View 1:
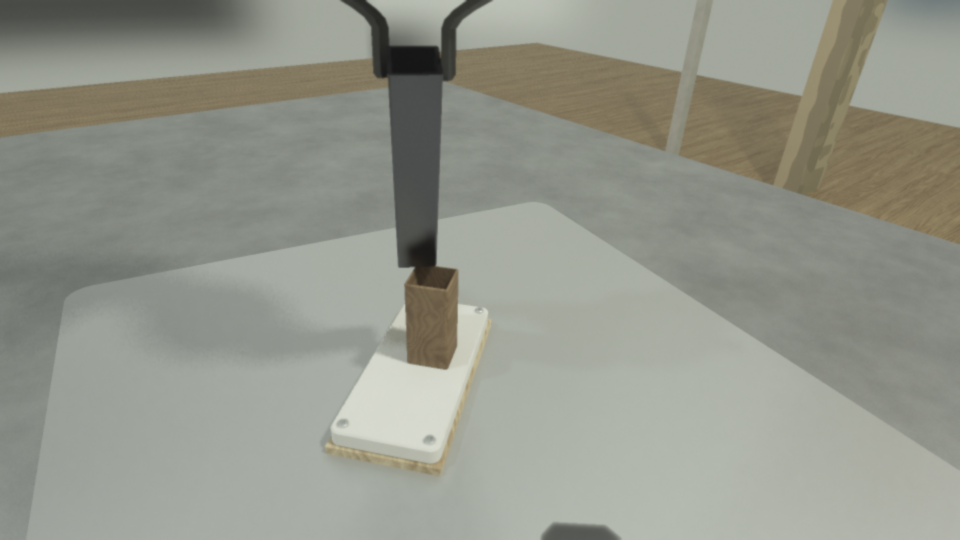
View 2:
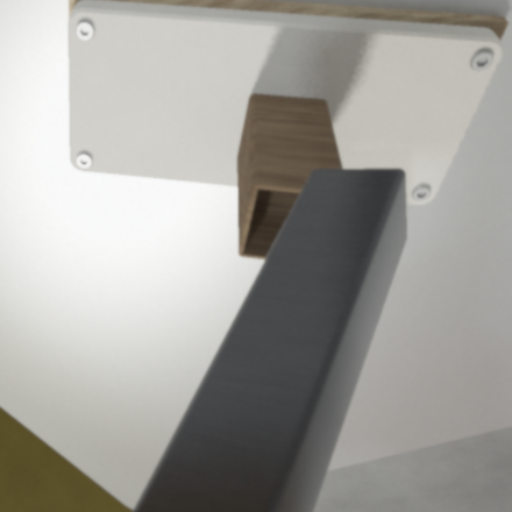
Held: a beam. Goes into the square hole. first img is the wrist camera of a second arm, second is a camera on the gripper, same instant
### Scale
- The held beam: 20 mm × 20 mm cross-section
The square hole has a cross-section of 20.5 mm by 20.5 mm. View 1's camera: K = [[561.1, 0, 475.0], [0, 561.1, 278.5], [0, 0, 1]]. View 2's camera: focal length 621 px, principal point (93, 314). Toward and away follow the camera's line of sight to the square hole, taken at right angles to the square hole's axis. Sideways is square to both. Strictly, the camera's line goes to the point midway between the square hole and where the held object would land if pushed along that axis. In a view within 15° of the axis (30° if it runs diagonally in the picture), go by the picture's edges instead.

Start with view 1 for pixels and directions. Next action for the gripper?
Tilt the beam's back end 21 deg away from the camera, pivoting on its leading end. Turn it 21 deg clockwise, as seen from its back end. Move the beam 7.9 mm right and 15.0 mm toward the camera. Then slide it straight in.
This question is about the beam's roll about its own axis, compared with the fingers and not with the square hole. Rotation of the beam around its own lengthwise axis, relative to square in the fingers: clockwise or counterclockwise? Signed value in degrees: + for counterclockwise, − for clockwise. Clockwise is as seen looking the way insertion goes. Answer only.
+19
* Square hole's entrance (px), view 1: (432, 276)
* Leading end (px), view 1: (416, 252)
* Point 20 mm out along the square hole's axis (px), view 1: (431, 241)
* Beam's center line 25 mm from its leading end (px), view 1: (415, 219)
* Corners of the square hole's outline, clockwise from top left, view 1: (418, 264), (456, 269), (446, 289), (406, 283)
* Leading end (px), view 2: (358, 206)
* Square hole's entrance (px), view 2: (291, 227)
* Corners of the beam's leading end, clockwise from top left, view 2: (309, 169), (405, 167), (407, 242), (319, 238)
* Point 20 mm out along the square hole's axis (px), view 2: (296, 279)
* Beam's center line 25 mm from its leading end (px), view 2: (327, 277)
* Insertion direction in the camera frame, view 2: [0.16, -0.69, 0.70]
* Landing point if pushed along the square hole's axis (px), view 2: (355, 191)
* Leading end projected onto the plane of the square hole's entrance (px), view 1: (416, 262)
